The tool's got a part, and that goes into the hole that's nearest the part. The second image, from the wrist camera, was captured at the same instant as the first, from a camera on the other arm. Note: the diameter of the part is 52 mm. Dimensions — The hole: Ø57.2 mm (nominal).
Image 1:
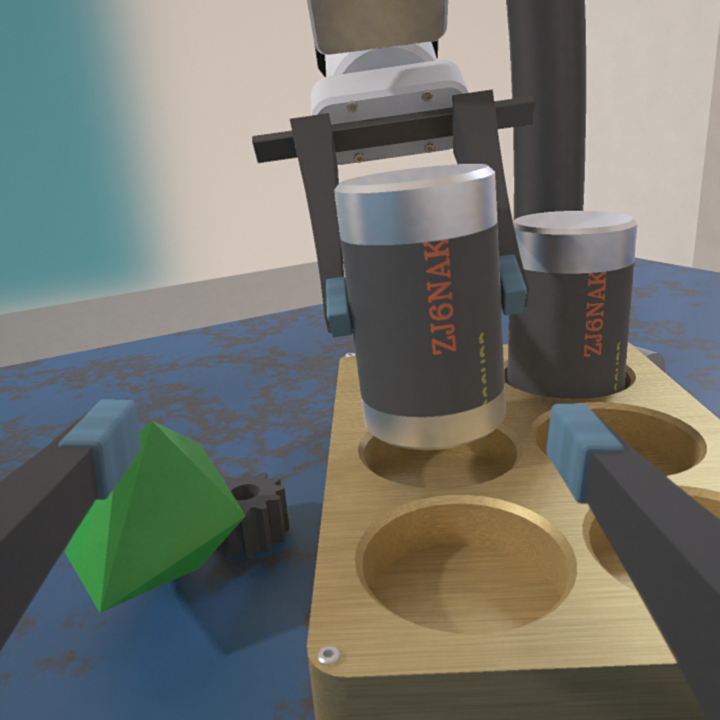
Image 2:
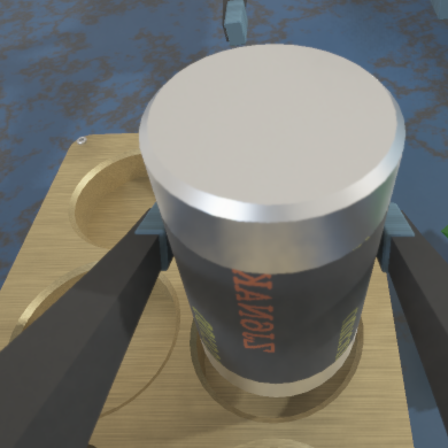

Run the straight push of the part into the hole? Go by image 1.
Not yet. Tilt the part's tail end 3 deg right, pivoting on its bottom. Then slide it straight in.
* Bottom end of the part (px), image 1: [434, 418]
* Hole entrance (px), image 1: [439, 445]
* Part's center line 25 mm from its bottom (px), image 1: [428, 355]
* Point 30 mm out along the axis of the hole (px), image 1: [437, 370]
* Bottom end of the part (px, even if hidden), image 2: [278, 316]
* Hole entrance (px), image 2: [276, 327]
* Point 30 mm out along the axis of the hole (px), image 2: [269, 284]
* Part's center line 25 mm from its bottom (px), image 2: [277, 277]
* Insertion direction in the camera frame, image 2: [0.05, 0.69, 0.73]
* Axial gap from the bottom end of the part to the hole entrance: 11 mm
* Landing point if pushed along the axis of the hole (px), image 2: [280, 330]
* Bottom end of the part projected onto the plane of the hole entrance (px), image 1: [435, 444]
